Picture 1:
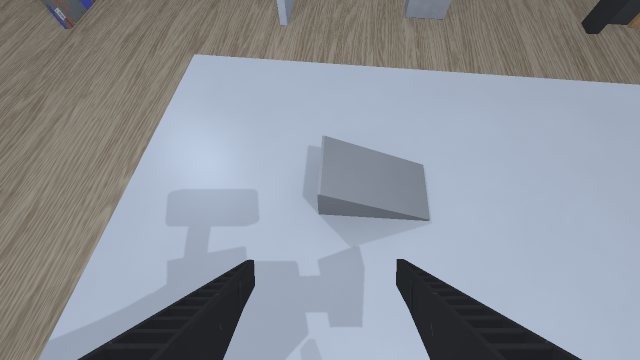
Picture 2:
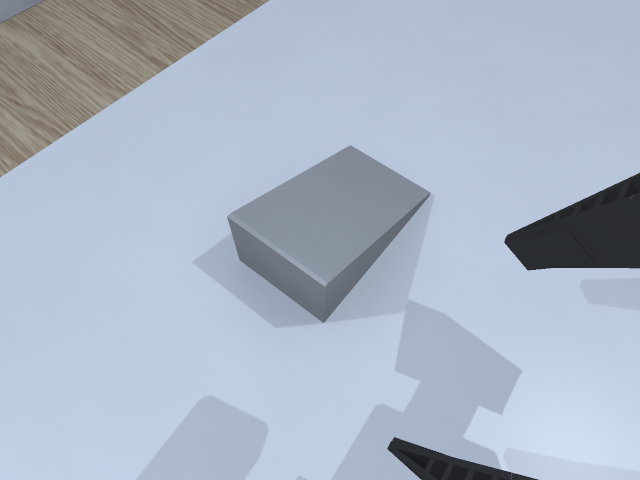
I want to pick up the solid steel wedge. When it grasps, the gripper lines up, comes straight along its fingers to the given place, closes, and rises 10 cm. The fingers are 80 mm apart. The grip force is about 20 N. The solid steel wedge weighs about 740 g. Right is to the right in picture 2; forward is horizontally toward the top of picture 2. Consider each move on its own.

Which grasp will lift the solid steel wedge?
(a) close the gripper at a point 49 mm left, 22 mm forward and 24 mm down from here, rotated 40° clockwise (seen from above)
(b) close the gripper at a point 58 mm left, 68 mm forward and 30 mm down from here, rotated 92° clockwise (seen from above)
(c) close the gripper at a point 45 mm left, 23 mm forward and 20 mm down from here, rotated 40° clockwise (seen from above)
(b)
